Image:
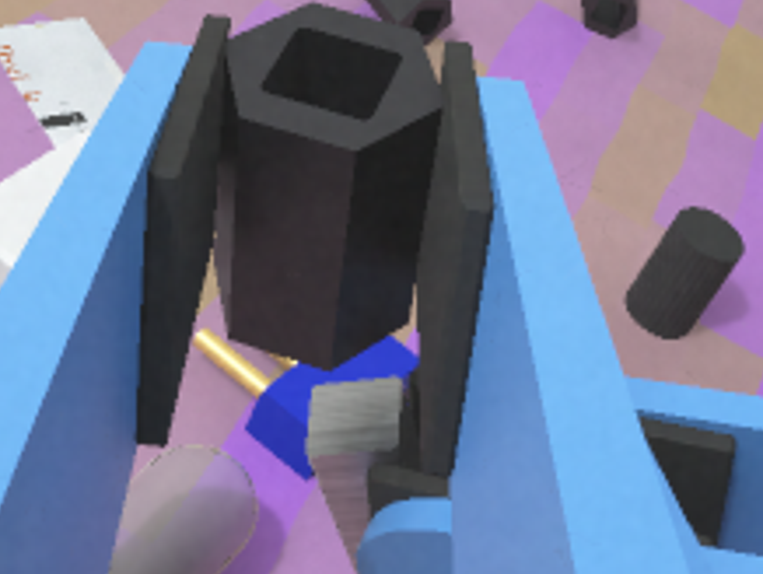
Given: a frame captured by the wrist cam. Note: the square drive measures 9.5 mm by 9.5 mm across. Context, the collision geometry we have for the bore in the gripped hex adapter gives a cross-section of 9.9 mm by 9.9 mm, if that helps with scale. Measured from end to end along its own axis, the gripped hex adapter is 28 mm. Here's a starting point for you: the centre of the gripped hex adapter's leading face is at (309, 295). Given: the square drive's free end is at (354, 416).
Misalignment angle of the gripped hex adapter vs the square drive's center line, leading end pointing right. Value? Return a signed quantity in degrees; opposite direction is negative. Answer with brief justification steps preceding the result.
Leading end at (309, 295)
20 mm back along its center line: (325, 141)
If it were straight, that would be at (256, 141)
The difference has a component of 65.4 px right
At about 11.27 px/mm, that's 65.4 / 11.27 = 5.8 mm
Its rear end leans asin(5.8 / 20) = 17° that way, so its leading end points left
Answer: -17
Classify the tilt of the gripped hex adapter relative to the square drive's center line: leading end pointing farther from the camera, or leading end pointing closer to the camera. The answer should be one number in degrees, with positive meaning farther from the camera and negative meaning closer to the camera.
+6
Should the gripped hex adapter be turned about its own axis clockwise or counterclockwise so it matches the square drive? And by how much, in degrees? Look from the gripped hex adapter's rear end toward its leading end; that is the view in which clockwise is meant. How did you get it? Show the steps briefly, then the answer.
Across its leading end, its midline runs from (219, 266) to (402, 323)
Matched to the square drive, that would run from (212, 284) to (406, 304)
So it's rolled about 15° clockwise
Answer: counterclockwise, 15°
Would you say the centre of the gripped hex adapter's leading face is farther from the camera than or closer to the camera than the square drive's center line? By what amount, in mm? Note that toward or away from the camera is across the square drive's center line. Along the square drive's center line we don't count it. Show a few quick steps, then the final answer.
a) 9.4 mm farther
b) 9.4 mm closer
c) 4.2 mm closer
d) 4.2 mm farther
Leading end at (309, 295), square drive at (354, 416)
Gap along the axis ≈ 14.2 mm
Pushed straight on, it lands at (342, 388)
Its miss has a component of 30.0 px farther from the camera
Scale that way ≈ 7.21 px/mm
Offset = 30.0 / 7.21 = 4.2 mm
Answer: d
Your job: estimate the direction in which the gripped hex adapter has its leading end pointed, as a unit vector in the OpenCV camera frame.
[-0.12, 0.77, 0.63]
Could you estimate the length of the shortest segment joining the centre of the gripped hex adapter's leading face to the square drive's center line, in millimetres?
4.2 mm
